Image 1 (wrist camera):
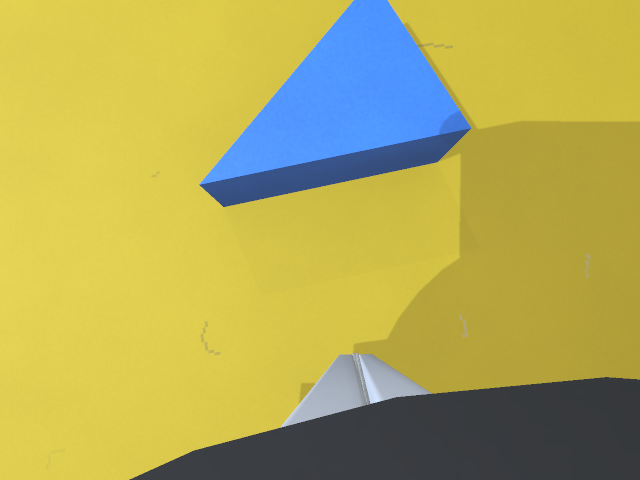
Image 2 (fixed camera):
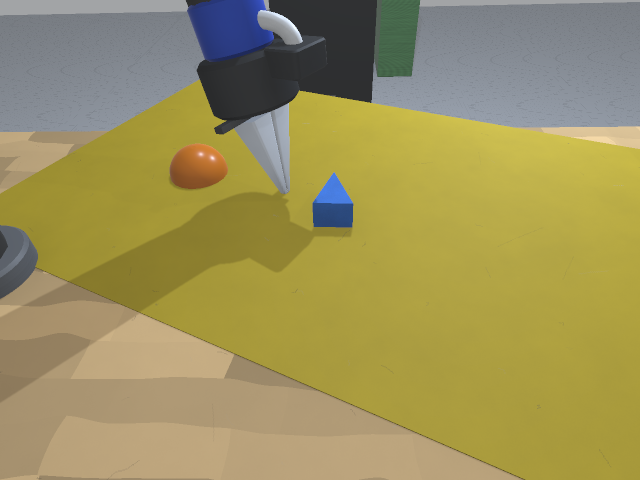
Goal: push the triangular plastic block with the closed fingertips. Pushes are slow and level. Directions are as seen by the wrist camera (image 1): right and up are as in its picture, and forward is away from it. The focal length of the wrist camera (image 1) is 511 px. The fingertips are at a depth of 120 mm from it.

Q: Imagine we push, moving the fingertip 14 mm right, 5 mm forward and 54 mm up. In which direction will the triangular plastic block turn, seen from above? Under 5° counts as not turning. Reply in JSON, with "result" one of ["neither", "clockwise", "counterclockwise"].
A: {"result": "counterclockwise"}
